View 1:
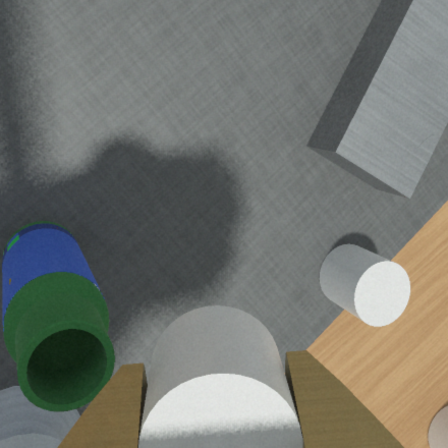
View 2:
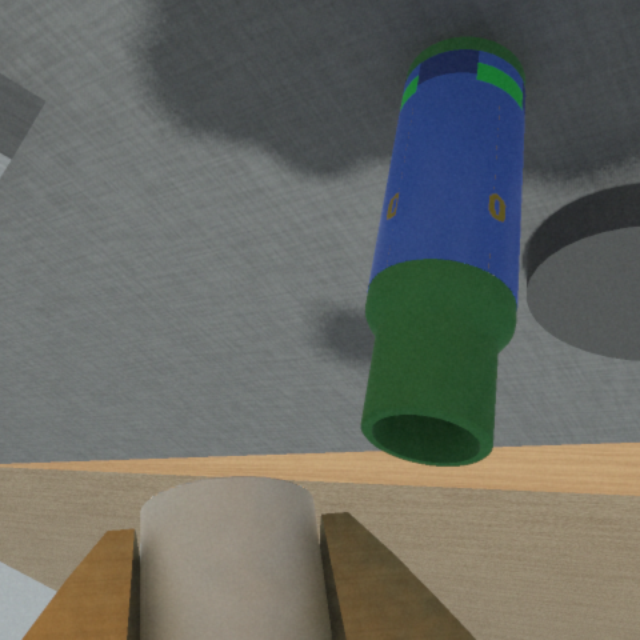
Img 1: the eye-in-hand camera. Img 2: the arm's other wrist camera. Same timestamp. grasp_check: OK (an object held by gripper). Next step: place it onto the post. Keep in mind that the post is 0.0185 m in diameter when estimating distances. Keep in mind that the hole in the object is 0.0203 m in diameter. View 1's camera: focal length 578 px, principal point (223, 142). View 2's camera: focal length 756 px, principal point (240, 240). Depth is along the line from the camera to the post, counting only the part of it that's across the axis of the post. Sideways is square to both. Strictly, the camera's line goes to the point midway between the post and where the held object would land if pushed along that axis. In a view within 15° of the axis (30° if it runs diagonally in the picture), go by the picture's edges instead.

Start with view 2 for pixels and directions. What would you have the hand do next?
Swing the object's rear end 18° to the left, pivoting on its leading end. Shift the object 25.0 mm to the right and 0.9 mm nearer to the camera. Then push it straight on.
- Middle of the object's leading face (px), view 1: (215, 366)
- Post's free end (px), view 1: (67, 366)
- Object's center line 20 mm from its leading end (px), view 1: (220, 434)
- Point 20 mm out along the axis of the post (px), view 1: (81, 422)
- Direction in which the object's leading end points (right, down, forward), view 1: [-0.05, -0.12, 0.99]
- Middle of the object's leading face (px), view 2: (227, 506)
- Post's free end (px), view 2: (424, 439)
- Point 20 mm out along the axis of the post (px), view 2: (408, 585)
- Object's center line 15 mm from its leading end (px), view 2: (235, 627)
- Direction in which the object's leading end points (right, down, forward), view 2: [-0.07, -0.79, 0.61]
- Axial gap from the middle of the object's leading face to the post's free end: 15.6 mm
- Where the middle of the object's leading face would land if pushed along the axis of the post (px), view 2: (254, 404)
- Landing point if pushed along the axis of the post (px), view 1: (190, 332)
